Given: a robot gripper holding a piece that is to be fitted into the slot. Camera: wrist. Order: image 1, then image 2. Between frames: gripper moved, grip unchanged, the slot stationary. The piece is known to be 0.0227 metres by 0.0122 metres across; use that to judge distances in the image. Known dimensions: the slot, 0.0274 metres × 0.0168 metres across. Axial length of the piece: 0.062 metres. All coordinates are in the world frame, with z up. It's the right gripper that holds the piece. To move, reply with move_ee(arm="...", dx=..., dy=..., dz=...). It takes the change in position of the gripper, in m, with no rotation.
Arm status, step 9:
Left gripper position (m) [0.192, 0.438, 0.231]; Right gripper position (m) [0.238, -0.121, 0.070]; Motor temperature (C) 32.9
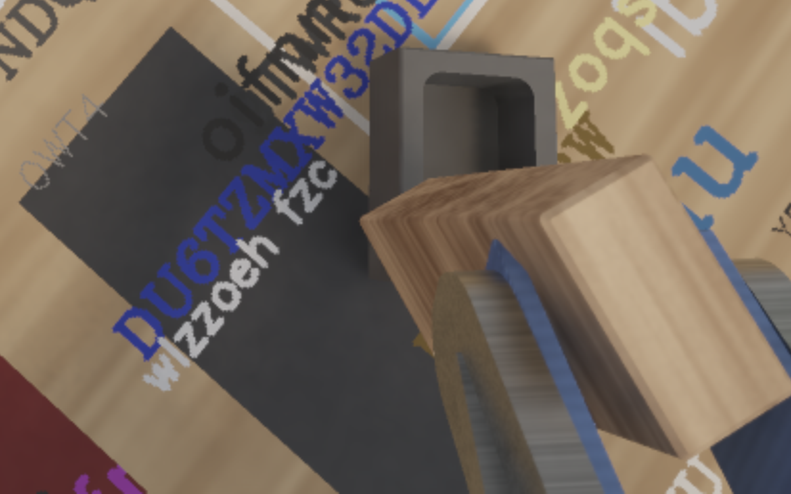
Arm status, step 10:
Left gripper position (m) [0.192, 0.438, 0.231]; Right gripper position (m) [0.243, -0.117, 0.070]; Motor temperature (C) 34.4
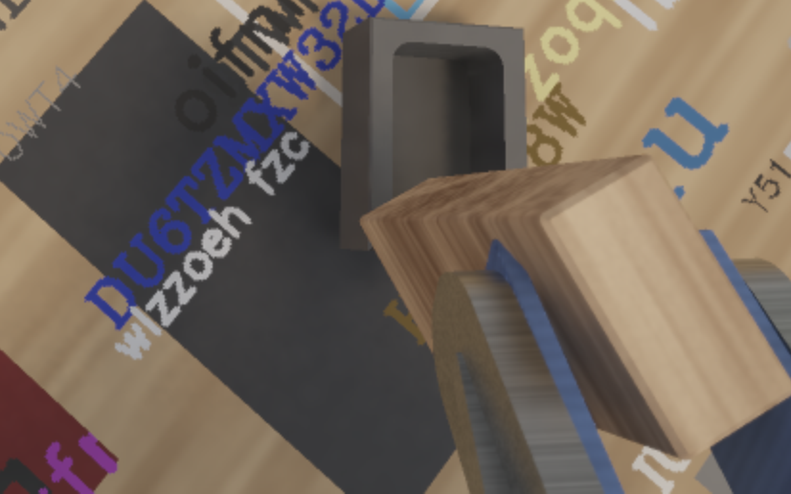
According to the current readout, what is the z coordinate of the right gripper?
0.070 m
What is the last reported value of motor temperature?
34.4 C
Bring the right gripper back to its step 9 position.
move_ee(arm="right", dx=-0.005, dy=-0.004, dz=0.000)
